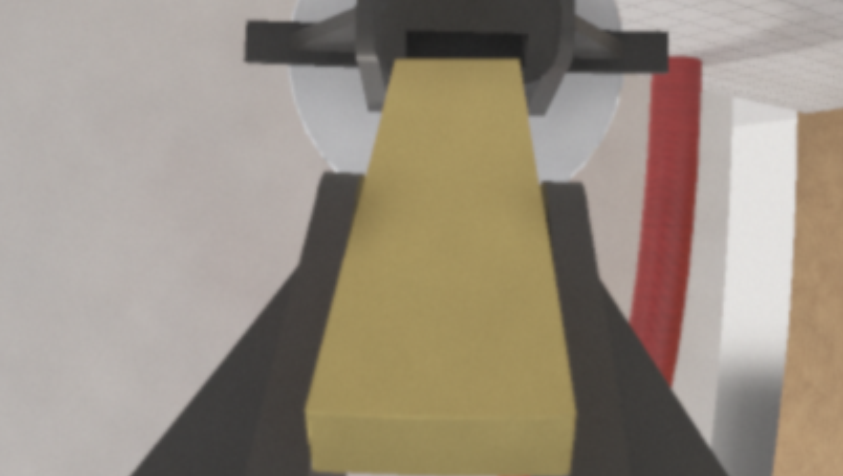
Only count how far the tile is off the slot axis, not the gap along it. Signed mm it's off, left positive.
1.5 mm

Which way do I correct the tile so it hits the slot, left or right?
right

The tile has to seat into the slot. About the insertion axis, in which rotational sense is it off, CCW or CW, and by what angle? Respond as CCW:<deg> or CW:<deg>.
CCW:2

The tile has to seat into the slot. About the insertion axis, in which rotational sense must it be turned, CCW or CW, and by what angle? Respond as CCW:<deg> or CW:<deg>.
CW:2

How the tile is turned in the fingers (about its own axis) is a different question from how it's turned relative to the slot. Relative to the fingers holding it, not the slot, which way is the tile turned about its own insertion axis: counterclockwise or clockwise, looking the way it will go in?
Counterclockwise

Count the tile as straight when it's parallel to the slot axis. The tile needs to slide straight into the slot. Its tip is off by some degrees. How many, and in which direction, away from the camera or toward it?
20 degrees, away from the camera.

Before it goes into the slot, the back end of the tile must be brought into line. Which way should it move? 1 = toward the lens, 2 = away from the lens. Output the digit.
2

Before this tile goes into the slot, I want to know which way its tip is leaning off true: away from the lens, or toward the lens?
Away from the lens

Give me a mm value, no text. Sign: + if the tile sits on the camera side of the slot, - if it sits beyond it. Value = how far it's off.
-1.2

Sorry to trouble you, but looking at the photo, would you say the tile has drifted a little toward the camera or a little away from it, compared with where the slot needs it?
away

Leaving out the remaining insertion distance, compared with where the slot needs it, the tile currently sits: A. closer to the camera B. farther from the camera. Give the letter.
B
